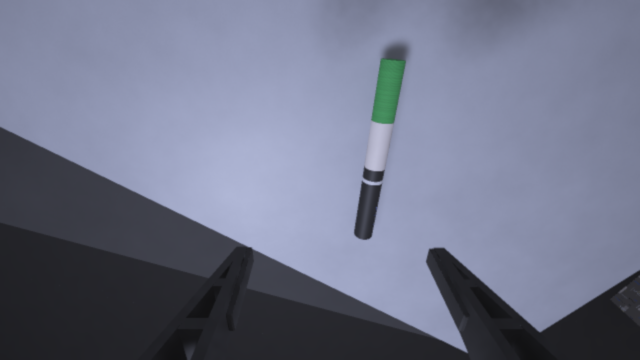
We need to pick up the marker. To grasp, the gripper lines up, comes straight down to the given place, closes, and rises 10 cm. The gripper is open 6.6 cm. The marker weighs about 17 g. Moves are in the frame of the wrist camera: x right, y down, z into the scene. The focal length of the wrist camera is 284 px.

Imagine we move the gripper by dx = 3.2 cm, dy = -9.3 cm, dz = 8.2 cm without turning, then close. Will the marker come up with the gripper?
Yes

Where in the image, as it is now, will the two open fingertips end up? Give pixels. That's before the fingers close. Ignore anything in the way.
(329, 82) and (428, 84)

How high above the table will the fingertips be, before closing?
0.7 cm
